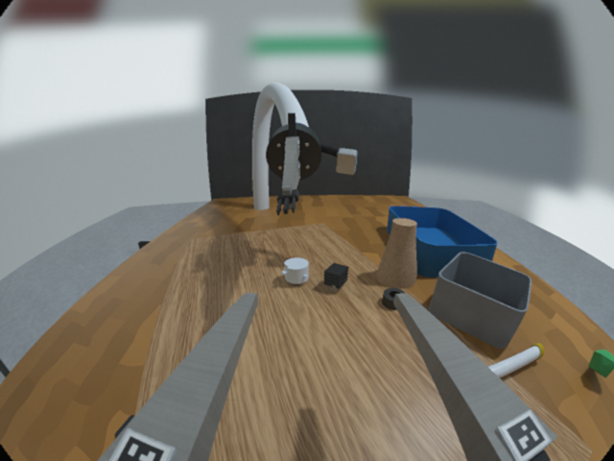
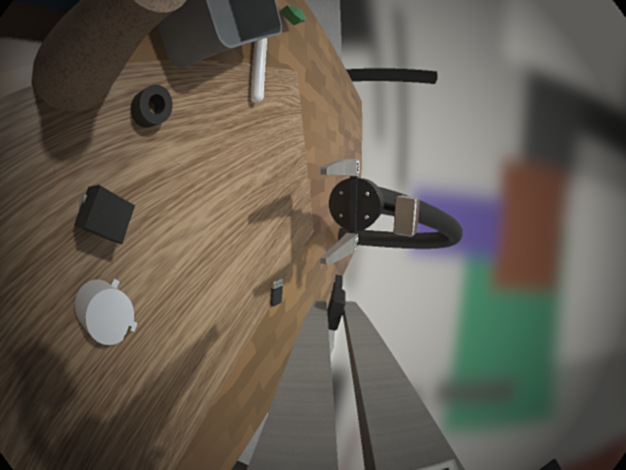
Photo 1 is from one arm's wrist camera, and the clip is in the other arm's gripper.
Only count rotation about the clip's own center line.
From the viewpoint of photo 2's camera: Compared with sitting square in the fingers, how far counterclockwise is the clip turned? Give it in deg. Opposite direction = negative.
-10

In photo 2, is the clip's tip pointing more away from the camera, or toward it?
Away

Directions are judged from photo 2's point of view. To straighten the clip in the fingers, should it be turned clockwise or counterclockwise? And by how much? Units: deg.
Counterclockwise, 10 deg
